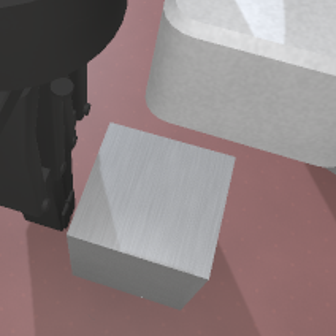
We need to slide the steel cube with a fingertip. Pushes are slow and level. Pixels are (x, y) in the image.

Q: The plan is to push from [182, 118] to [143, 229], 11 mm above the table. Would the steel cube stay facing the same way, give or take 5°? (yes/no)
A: yes
